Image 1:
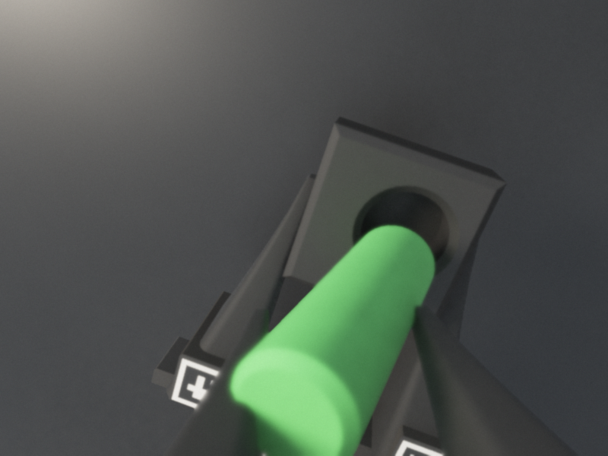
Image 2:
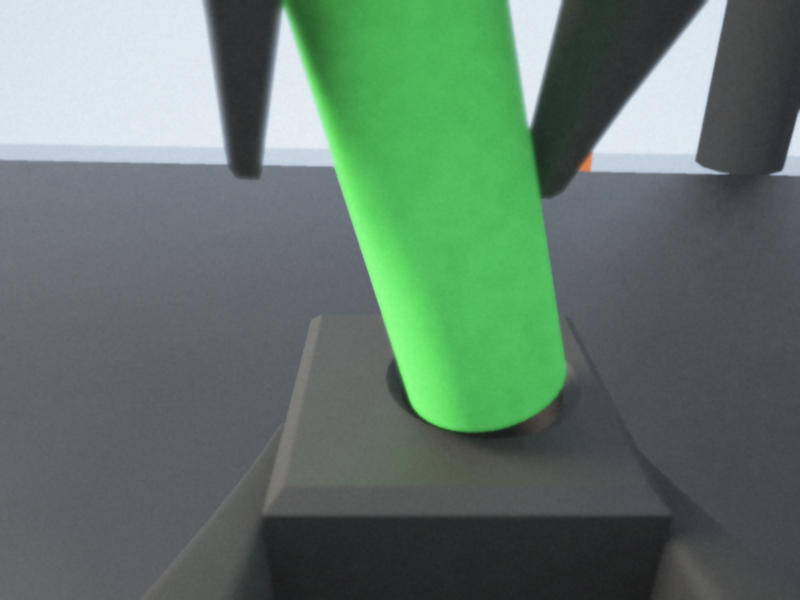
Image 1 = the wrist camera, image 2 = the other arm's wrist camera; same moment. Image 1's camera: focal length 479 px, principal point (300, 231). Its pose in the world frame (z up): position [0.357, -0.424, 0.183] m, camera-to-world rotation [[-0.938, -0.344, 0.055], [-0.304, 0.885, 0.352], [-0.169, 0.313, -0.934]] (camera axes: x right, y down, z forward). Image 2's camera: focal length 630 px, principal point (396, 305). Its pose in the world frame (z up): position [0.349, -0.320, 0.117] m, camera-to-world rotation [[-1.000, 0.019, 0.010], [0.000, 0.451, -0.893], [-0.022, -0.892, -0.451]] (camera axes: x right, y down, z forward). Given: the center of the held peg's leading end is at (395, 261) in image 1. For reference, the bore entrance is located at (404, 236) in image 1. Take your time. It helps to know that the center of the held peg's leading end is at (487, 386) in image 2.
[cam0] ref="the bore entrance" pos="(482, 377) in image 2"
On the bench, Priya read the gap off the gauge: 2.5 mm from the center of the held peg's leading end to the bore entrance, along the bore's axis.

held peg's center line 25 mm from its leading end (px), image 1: (365, 304)
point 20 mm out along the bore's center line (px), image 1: (410, 269)
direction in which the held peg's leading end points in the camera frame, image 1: [0.41, -0.29, 0.87]
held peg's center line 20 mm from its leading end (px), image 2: (453, 243)
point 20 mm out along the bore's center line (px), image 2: (492, 235)
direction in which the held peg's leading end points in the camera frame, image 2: [0.25, 0.83, 0.50]
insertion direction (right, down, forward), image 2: [0.00, 0.89, 0.46]
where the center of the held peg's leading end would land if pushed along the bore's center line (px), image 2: (486, 403)
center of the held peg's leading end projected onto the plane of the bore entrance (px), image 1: (395, 257)
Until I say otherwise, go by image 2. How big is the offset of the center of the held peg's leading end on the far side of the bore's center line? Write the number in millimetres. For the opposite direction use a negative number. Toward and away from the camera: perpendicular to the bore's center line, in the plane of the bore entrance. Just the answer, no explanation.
-5.9
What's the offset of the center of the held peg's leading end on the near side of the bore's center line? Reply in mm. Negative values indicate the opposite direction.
5.9
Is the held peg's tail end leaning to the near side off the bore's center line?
yes
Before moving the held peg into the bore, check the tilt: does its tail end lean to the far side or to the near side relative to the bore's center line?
near side
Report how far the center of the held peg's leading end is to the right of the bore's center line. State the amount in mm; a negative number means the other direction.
0.8
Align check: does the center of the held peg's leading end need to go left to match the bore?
yes
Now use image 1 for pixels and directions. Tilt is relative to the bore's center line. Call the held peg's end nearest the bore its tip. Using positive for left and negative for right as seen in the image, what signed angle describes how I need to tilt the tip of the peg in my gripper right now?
15°
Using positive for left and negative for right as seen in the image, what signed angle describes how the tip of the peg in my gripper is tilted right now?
-15°
